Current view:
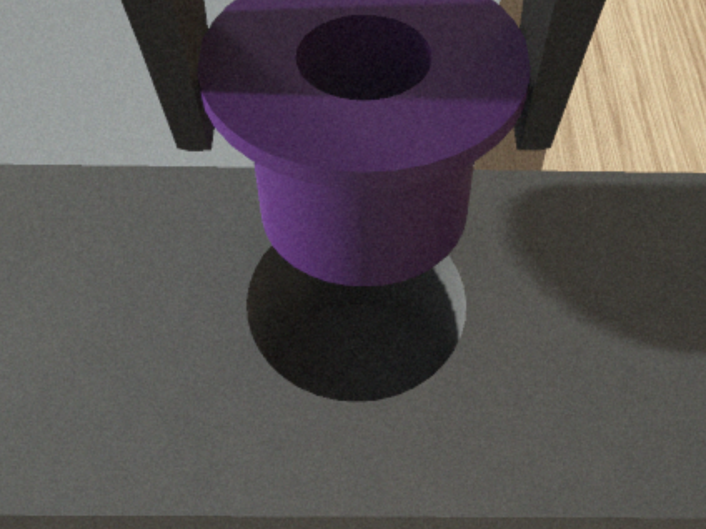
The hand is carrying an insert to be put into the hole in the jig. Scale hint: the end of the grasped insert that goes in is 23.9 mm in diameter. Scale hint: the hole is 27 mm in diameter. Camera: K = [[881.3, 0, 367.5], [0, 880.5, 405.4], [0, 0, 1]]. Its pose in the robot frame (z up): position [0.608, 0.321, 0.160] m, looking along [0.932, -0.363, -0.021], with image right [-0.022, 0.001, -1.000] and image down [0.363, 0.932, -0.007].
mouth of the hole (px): (356, 301)
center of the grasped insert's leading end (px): (364, 207)
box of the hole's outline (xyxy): [246, 211, 465, 401]
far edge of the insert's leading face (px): (366, 137)
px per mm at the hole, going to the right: 8.1
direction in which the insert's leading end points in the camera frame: [0.00, 0.54, 0.84]
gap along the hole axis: 9 mm
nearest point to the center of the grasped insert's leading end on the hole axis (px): (357, 259)
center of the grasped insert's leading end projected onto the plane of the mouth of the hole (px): (363, 252)
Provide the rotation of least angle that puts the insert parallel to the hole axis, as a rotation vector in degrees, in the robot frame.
[0, -1, -9]
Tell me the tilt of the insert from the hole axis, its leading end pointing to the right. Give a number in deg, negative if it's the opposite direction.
1.3
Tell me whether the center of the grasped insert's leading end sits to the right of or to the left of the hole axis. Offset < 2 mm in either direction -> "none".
none
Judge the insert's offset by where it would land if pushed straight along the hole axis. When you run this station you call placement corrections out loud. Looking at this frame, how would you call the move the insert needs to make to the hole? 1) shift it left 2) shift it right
1
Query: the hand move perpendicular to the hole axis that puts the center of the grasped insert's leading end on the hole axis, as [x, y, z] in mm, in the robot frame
[-0.3, 7.1, 0.8]
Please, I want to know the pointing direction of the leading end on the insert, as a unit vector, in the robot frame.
[0.98, 0.20, -0.02]
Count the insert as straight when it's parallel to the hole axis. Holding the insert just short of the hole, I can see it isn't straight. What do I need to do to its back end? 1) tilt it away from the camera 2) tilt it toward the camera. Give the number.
2
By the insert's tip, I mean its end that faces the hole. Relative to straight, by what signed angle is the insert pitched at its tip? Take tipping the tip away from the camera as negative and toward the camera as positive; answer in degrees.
+8.9°
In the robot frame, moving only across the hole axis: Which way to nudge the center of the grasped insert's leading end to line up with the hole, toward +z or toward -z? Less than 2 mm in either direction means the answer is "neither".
neither
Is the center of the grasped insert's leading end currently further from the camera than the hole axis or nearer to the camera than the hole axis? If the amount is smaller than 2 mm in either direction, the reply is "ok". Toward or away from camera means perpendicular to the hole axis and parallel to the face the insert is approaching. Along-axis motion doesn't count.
further
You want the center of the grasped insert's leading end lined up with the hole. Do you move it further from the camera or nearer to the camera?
nearer
